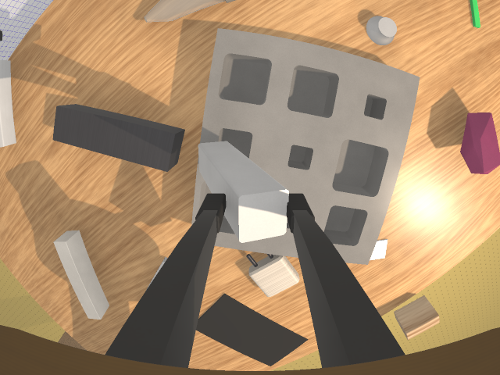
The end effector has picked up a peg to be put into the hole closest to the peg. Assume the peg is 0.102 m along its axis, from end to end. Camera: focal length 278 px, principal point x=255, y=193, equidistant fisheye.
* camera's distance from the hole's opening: 22.1 cm
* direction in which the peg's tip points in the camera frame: [-0.35, -0.38, 0.86]

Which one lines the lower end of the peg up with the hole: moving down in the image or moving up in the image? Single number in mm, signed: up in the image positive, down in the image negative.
6.5

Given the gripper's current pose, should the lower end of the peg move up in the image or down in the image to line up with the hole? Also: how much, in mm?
6.5 mm up
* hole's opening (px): x=234, y=146

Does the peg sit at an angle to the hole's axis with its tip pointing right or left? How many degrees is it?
20° left

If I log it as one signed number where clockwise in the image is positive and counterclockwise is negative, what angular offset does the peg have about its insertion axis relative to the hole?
-9°
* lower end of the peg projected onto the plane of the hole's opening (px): x=215, y=154

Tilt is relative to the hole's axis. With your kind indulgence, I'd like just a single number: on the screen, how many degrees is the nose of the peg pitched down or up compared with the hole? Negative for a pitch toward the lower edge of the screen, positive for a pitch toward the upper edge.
+4°

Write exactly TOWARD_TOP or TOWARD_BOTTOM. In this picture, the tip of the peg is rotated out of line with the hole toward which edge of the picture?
TOWARD_TOP
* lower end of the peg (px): x=213, y=156
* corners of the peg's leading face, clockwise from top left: x=198, y=143, x=228, y=140, x=228, y=169, x=199, y=173

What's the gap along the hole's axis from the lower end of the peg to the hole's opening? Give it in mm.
Hard to tell from nearly end-on: about 0 to 16 mm. A look from the side would settle it.
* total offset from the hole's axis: 16.4 mm
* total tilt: 21°
